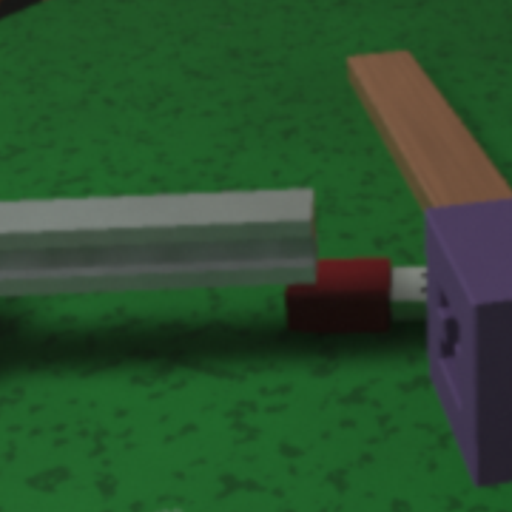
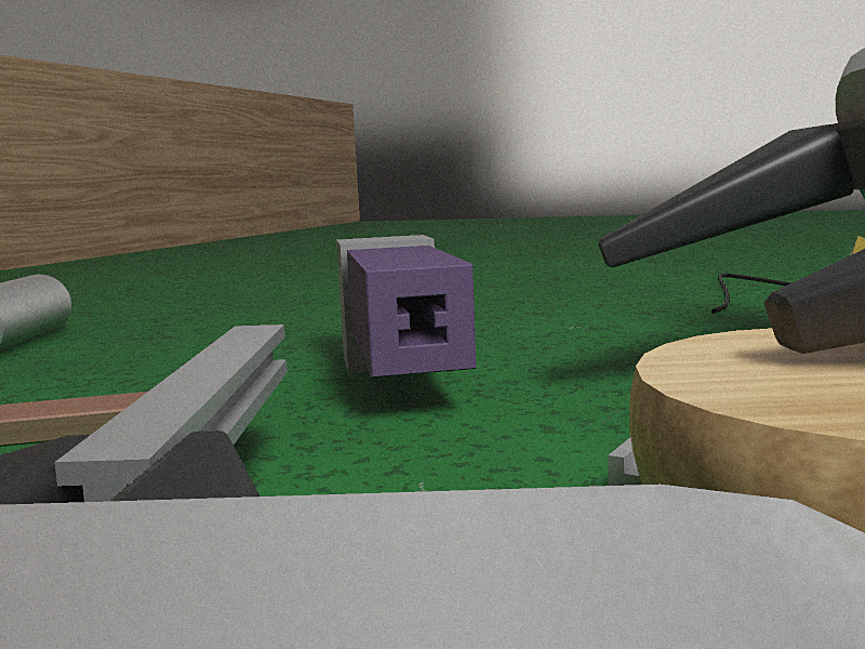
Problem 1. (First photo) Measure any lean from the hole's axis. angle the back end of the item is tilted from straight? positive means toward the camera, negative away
-9°

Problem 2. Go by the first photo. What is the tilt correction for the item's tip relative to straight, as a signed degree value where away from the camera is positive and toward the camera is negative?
+9°

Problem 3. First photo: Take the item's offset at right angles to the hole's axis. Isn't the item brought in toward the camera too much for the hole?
No

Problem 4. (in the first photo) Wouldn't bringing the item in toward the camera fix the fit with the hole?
Yes

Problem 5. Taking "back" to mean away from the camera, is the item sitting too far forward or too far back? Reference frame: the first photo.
too far back

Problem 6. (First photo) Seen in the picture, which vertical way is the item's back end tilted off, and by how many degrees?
Up, 5°

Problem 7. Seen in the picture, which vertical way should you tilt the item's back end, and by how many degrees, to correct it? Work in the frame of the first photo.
Down, 5°

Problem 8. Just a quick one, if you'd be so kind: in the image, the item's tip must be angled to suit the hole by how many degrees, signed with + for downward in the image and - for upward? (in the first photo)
-5°

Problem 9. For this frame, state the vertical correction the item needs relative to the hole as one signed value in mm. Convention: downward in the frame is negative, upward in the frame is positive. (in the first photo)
-17.9 mm
